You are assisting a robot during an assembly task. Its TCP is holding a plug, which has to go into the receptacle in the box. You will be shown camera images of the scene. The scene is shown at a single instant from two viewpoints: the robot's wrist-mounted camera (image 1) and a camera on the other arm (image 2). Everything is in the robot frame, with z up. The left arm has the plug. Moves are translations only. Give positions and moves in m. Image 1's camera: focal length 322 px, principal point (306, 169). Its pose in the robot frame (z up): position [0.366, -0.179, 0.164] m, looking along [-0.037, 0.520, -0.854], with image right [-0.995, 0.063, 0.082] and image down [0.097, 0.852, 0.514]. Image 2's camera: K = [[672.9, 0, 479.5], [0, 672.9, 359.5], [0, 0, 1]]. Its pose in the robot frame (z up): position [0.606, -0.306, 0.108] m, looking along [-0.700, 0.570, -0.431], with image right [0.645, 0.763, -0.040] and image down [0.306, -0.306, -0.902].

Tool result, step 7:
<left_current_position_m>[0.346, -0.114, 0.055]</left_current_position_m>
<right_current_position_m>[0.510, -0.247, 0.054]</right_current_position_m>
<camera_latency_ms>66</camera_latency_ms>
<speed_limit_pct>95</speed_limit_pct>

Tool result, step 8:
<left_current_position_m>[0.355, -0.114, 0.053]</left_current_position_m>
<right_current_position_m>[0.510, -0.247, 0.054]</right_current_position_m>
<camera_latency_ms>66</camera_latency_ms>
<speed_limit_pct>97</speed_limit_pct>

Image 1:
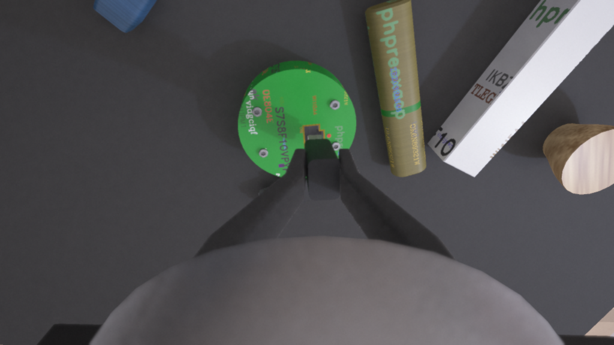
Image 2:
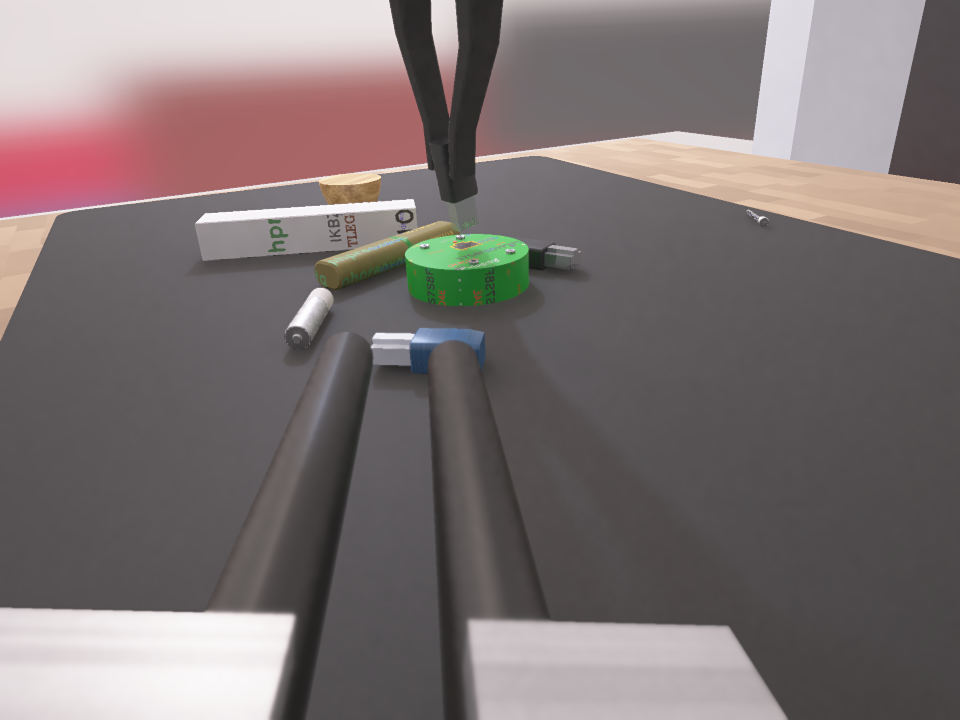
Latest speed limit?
97%
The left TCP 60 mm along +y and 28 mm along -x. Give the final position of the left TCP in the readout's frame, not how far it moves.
[0.327, -0.054, 0.053]
